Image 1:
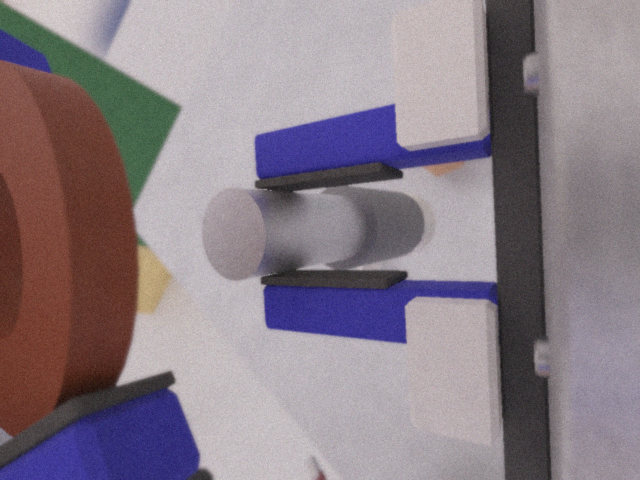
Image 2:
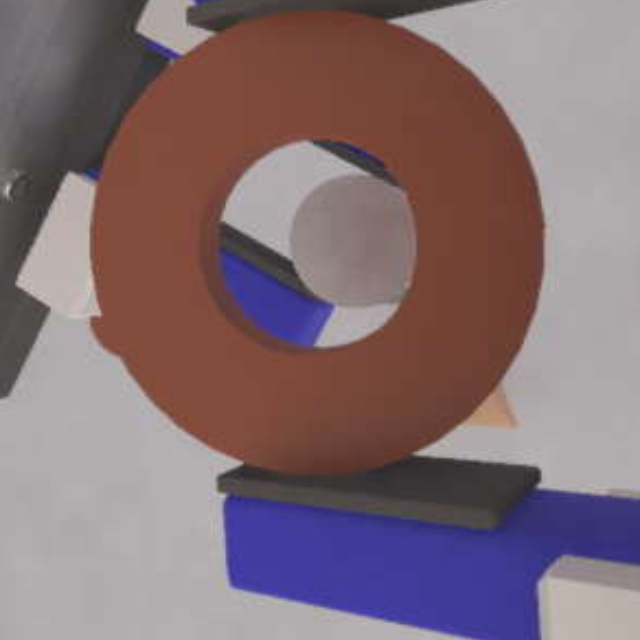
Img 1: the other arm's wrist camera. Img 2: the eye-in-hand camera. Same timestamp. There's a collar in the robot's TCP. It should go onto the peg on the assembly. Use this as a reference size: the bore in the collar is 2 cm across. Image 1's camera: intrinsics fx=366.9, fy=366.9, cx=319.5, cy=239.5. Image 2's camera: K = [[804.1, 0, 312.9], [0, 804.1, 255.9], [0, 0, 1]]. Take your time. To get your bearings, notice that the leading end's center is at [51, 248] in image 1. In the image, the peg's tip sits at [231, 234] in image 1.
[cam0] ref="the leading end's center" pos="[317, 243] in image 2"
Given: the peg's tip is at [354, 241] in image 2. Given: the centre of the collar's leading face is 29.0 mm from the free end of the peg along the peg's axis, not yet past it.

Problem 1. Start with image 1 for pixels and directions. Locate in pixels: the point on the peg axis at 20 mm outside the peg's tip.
[125, 241]
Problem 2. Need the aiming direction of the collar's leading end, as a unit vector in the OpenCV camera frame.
[0.57, -0.06, 0.82]
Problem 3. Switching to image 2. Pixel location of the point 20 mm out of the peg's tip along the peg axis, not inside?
[327, 243]
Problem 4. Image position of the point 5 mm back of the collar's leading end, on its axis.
[306, 244]
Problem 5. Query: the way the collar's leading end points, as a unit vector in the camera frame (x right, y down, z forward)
[0.21, -0.03, 0.98]
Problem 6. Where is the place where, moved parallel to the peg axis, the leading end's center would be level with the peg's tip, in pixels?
[359, 241]
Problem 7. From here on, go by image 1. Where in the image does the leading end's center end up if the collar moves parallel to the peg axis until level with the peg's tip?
[229, 236]
